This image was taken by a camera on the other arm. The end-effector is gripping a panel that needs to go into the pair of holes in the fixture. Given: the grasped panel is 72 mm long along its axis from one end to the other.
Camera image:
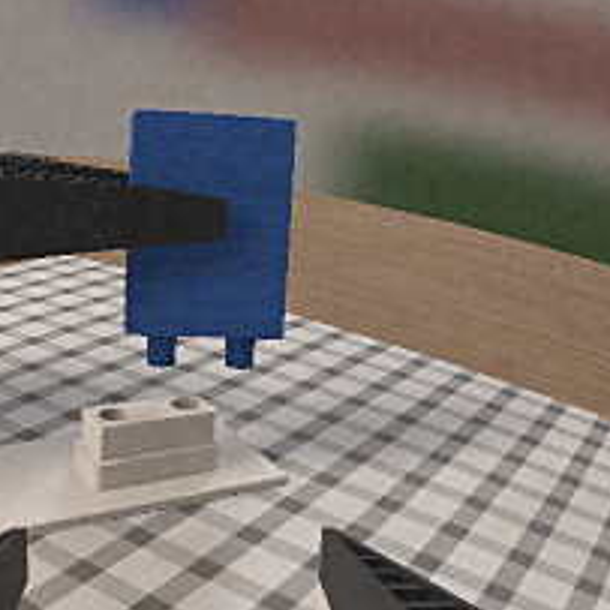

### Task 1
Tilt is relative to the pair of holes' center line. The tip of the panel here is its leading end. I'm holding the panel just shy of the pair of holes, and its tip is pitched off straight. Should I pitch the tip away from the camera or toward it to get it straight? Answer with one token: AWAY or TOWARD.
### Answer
AWAY
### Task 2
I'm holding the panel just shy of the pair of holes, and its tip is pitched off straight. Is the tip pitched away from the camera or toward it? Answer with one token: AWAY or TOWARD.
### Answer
TOWARD
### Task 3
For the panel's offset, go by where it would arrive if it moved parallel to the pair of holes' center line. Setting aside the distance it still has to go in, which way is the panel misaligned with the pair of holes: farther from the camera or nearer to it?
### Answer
Farther
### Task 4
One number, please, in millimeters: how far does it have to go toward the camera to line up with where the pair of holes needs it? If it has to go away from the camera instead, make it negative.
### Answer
+8 mm
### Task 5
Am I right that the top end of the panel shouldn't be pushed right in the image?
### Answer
No
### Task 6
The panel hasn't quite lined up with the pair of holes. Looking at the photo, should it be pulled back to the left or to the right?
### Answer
It should be pulled back to the left.
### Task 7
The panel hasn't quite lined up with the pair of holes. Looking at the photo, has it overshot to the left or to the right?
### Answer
It has overshot to the right.
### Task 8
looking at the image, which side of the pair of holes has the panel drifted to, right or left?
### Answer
right
